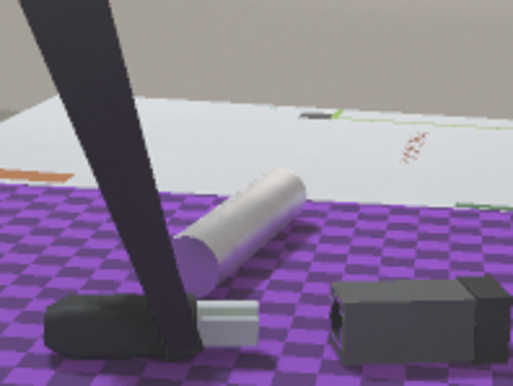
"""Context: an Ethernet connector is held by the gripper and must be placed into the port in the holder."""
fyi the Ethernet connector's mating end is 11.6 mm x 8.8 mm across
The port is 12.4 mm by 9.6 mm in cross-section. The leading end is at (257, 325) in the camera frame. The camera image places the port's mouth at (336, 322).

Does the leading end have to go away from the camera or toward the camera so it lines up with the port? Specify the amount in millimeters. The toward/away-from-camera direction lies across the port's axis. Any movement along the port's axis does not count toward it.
Hard to tell from this view: probably between 4.0 mm toward and 9.0 mm away. A closer look or another angle would help.

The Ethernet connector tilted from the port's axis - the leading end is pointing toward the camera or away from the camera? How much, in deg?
Toward, 5°

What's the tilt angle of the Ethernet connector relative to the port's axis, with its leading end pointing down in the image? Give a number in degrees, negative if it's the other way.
1

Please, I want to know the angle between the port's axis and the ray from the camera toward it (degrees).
78°

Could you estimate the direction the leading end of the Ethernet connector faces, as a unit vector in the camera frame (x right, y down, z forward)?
[1.00, 0.00, 0.04]

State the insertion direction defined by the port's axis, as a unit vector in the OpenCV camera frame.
[0.99, -0.02, 0.13]

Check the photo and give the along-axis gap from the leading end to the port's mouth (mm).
18.7 mm

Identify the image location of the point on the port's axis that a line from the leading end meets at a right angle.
(259, 324)

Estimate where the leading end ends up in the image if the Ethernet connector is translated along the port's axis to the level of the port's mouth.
(333, 323)
